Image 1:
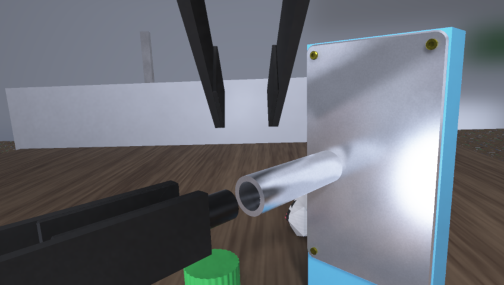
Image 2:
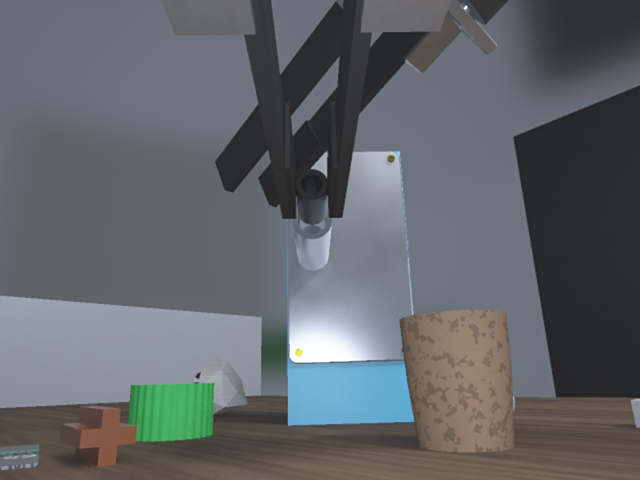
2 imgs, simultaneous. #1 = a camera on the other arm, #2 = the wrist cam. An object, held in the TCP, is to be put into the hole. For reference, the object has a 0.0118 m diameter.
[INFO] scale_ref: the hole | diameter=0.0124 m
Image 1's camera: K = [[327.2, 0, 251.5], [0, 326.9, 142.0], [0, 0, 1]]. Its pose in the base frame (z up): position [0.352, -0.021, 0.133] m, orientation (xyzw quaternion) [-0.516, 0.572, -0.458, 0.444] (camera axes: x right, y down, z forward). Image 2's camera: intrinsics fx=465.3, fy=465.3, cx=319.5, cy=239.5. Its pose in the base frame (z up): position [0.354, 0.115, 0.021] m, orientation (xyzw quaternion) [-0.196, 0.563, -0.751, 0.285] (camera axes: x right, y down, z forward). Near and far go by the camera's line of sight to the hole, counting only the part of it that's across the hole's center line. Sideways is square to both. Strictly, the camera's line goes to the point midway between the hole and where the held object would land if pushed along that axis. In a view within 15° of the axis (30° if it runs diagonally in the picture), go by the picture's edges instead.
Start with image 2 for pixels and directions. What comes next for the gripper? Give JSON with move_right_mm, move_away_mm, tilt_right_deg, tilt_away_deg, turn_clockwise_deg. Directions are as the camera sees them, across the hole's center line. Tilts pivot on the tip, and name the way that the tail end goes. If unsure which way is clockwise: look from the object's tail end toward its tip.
{"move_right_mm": -0.1, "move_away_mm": 0.0, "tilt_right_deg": 0, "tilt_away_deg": 0, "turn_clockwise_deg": 0}
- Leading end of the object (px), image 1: [228, 204]
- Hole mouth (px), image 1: [249, 196]
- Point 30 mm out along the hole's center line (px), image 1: [187, 219]
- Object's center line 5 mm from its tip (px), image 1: [218, 208]
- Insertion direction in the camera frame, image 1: [0.71, -0.16, 0.69]
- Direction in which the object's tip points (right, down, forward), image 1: [0.71, -0.16, 0.69]
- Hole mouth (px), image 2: [312, 220]
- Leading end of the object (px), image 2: [312, 211]
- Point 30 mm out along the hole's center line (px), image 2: [311, 193]
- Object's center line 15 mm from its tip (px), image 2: [312, 197]
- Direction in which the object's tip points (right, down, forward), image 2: [-0.01, 0.29, 0.96]
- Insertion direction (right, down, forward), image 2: [-0.01, 0.29, 0.96]
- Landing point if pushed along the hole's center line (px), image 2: [312, 220]
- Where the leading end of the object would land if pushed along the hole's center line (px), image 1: [249, 196]

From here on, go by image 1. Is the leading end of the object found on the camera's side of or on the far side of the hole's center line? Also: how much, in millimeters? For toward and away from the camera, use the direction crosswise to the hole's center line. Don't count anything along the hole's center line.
0.1 mm to the camera's side
